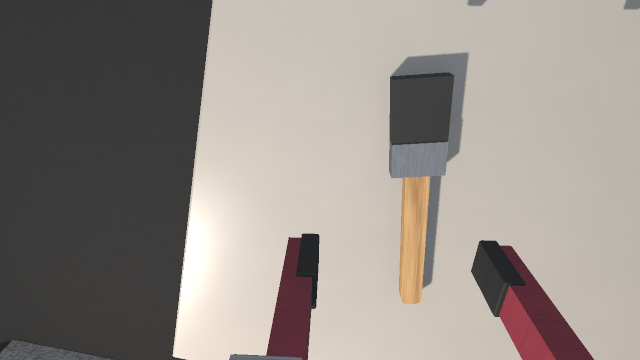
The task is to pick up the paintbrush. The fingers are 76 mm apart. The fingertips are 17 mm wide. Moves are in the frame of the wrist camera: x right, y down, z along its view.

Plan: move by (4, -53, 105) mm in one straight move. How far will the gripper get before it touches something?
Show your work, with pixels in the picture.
Path of the gripper's tip: (396, 253) to (372, 157)
Height above the table: 107 mm to -11 mm
After 94 mm, a finger hits the paintbrush at (441, 161).
Answer: About 94 mm

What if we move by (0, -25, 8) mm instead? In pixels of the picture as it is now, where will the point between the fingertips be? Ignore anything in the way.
(393, 200)

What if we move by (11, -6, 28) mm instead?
(404, 232)

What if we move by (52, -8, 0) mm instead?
(501, 236)

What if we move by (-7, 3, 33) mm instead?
(373, 245)

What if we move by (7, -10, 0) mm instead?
(411, 233)

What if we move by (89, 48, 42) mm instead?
(526, 318)

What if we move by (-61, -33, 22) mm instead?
(277, 184)
